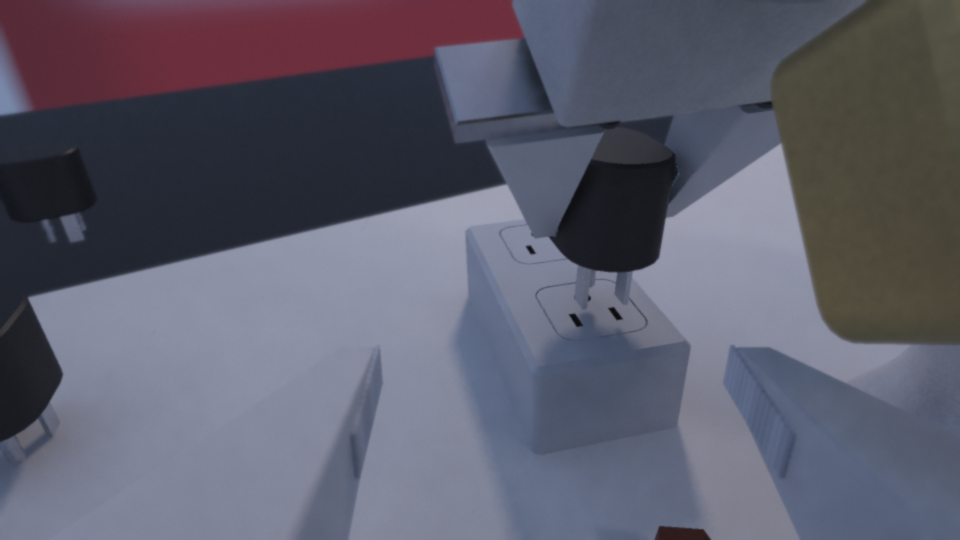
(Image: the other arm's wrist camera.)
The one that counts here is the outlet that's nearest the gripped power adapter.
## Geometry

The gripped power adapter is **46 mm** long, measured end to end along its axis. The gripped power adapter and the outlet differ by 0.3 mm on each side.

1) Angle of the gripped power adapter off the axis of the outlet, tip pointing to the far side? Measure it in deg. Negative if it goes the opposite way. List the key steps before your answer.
Tip at [594, 294]
30 mm back along its center line: [605, 200]
If it were straight, that would be at [600, 202]
The difference has a component of 2.6 px to the far side
At about 1.47 px/mm, that's 2.6 / 1.47 = 1.8 mm
Its top leans asin(1.8 / 30) = 3° that way, so its tip points to the near side
Final answer: -3
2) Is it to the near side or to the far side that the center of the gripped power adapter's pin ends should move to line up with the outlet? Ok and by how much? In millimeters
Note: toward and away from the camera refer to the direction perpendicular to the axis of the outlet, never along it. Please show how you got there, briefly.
Tip at [594, 294], outlet at [589, 307]
Gap along the axis ≈ 6.6 mm
Pushed straight in, it lands at [592, 312]
Its miss has a component of 4.4 px to the near side
Scale that way ≈ 1.81 px/mm
Offset = 4.4 / 1.81 = 2.4 mm
Final answer: 2.4 mm to the far side
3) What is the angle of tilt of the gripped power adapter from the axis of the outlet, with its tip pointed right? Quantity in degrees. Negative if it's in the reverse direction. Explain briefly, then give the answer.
Tip at [594, 294]
30 mm back along its center line: [605, 200]
If it were straight, that would be at [600, 202]
The difference has a component of 4.5 px right
At about 3.67 px/mm, that's 4.5 / 3.67 = 1.2 mm
Its top leans asin(1.2 / 30) = 2° that way, so its tip points left
Final answer: -2
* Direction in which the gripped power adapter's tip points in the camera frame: [-0.02, 0.89, 0.46]
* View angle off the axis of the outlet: 56 degrees
